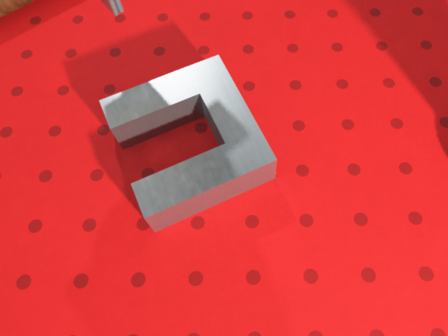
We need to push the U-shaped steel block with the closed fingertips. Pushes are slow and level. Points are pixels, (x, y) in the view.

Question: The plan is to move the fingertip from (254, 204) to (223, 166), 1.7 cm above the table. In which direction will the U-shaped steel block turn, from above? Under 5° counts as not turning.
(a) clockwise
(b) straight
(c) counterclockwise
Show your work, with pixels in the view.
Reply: In the view, it goes mostly up.
The center of mass is at (196, 136).
The push's line passes through the center of mass.
Pushing up, through the center of mass, slides it with almost no turn.
Answer: b
